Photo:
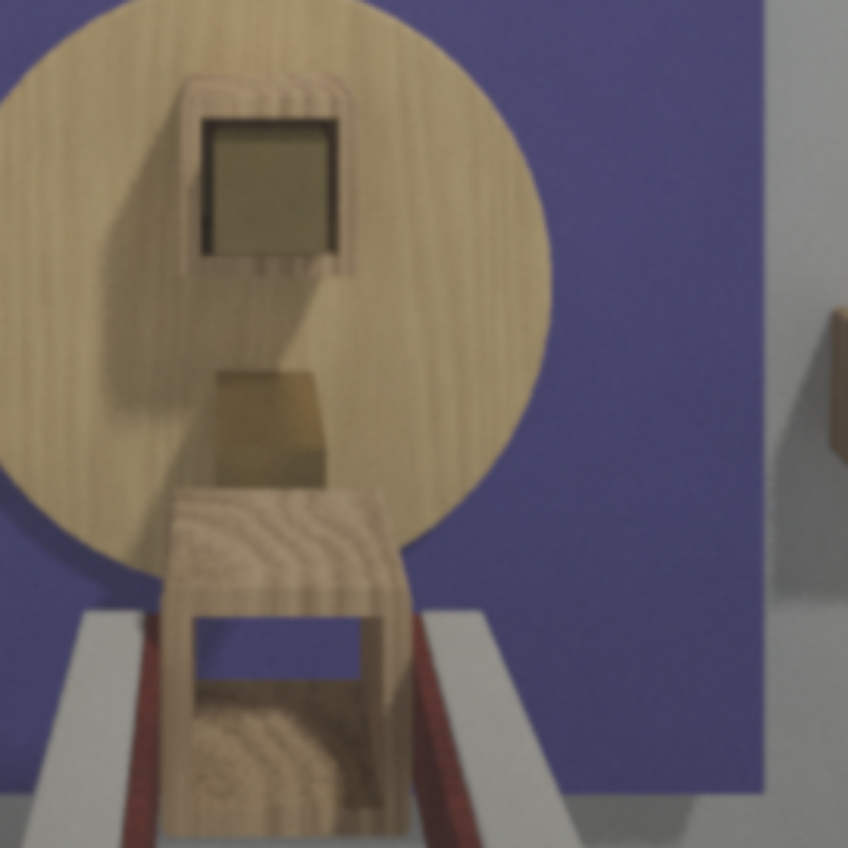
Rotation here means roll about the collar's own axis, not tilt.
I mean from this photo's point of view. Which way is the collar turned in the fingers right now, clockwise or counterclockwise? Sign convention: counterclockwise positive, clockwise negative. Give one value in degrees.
0
